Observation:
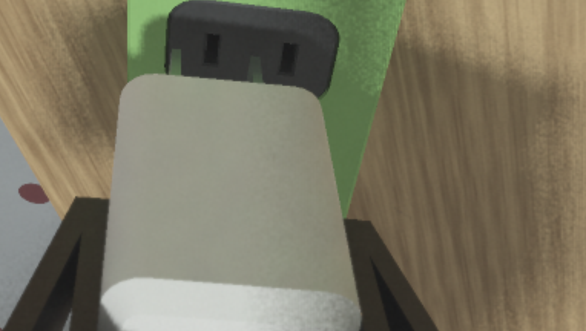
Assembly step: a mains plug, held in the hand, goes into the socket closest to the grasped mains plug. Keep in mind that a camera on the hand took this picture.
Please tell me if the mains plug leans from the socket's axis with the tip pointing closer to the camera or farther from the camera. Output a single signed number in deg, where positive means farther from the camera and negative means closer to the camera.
12
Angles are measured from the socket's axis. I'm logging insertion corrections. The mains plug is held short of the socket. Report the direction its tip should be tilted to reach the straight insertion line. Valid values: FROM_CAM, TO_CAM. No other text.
TO_CAM
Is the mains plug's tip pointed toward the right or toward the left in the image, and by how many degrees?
Toward the left, 6°
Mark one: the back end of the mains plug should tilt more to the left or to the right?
left
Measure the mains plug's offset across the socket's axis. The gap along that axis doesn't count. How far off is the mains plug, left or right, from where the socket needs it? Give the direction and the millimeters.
5.6 mm left
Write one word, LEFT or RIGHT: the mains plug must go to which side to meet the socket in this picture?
RIGHT
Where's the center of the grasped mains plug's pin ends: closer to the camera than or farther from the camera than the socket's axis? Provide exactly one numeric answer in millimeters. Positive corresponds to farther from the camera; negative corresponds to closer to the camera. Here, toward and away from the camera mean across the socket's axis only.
-0.4
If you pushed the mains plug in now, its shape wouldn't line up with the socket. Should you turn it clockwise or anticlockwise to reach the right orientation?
Turn it anticlockwise.
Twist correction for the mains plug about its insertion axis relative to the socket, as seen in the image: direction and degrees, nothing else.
counterclockwise 3°
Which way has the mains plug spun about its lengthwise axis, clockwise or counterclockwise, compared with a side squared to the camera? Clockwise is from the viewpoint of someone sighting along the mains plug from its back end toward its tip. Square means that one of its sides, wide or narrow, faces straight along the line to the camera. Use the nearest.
Clockwise
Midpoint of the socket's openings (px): [249, 55]
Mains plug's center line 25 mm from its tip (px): [217, 170]
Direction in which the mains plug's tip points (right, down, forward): [-0.01, -0.53, 0.85]
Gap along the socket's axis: 4.2 mm
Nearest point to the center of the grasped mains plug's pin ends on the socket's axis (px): [247, 73]
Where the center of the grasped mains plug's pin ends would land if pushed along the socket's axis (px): [216, 49]
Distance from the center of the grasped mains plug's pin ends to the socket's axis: 5.6 mm
